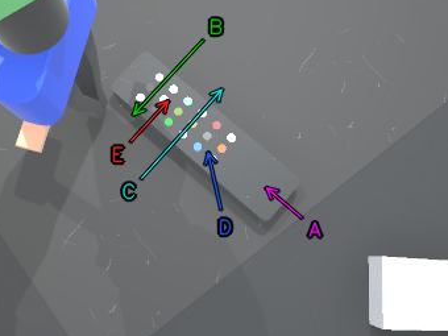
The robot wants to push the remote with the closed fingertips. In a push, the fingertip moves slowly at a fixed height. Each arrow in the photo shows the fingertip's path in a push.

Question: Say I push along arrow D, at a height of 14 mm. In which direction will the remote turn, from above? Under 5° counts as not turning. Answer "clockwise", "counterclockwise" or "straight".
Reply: counterclockwise
